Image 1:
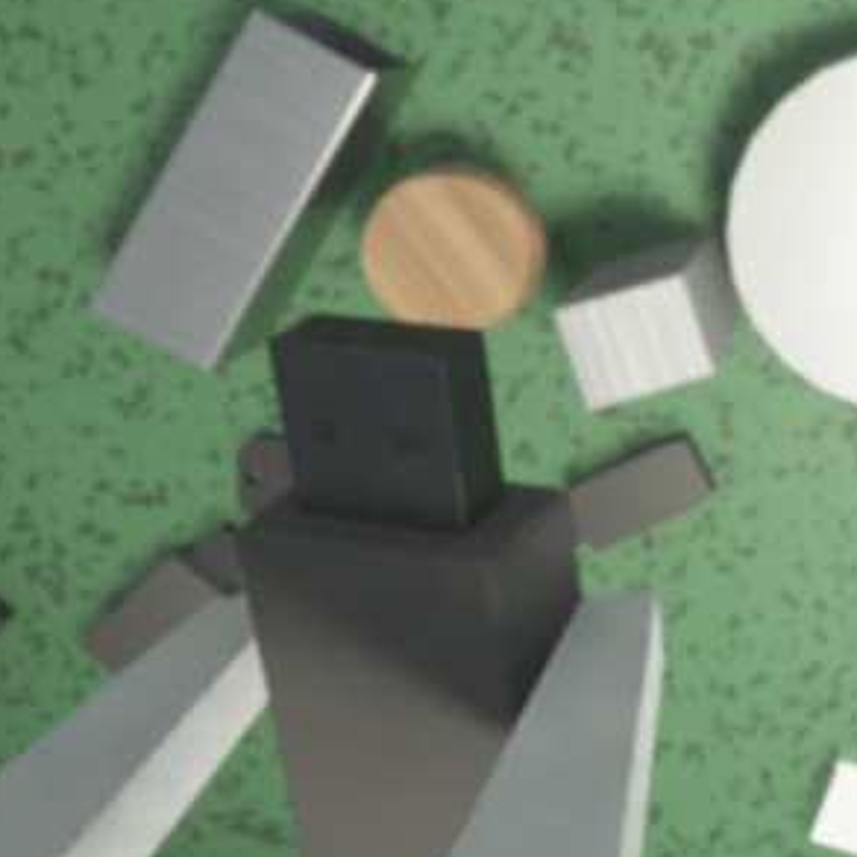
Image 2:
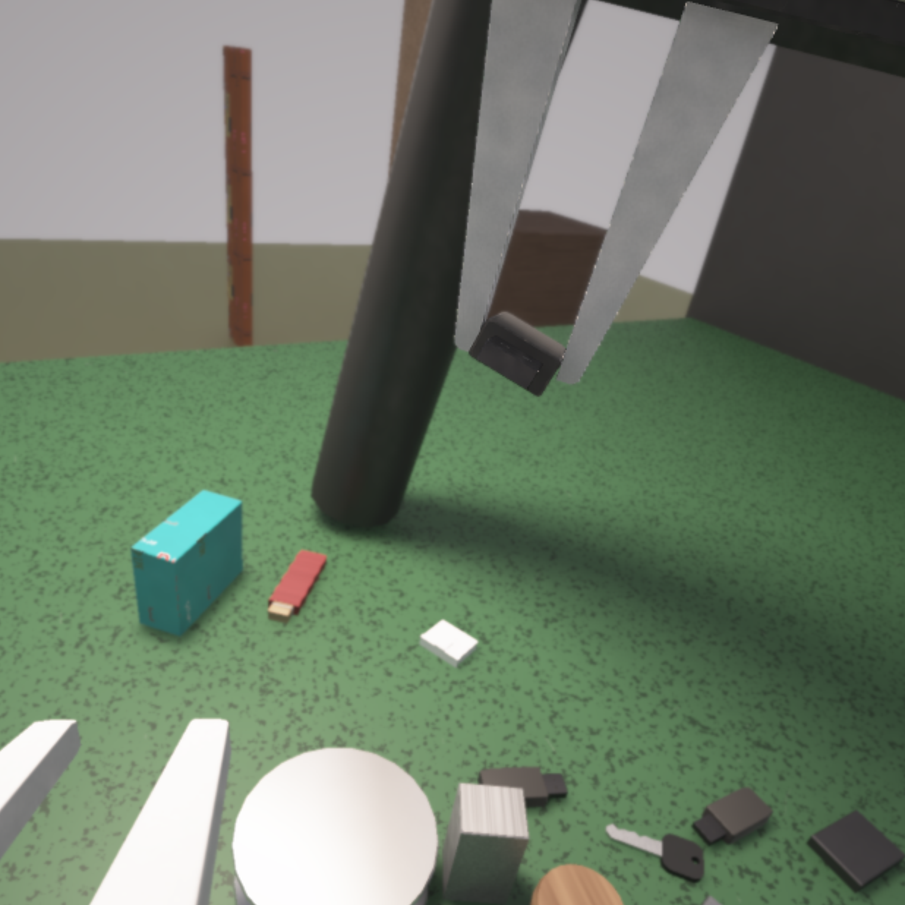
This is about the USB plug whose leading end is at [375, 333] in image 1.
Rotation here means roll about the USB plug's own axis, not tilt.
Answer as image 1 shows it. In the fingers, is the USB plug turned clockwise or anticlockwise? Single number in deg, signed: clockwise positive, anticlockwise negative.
13
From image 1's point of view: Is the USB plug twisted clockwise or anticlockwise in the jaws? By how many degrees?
13° clockwise
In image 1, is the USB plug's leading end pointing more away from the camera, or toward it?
toward
